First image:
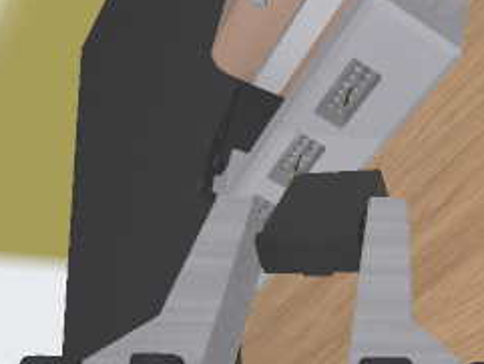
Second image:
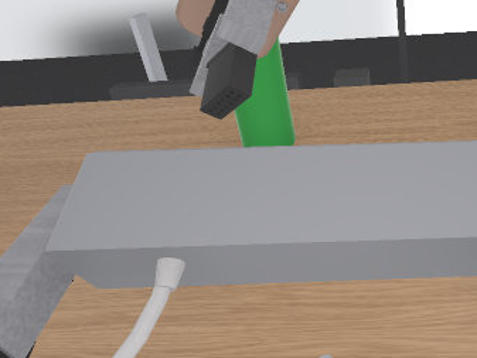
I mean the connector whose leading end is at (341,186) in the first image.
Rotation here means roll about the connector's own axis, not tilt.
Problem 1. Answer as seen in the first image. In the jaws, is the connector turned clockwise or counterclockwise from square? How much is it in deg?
counterclockwise, 11°

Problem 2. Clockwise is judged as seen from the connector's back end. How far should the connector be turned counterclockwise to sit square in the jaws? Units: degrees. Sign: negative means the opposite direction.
-11
